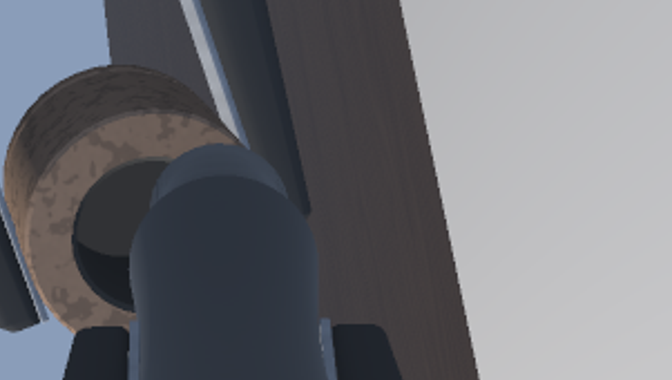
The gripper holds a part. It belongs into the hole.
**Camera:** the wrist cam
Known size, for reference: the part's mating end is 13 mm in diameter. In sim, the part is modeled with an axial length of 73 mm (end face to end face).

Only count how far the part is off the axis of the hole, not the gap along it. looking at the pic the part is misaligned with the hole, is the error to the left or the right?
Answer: to the right
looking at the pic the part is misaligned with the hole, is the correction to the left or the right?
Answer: to the left
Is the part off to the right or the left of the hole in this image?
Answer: The right
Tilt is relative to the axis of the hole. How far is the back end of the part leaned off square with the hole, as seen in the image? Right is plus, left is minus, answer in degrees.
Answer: -10.0°
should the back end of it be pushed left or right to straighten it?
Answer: right
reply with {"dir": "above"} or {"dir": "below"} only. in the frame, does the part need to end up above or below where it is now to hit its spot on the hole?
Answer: {"dir": "below"}
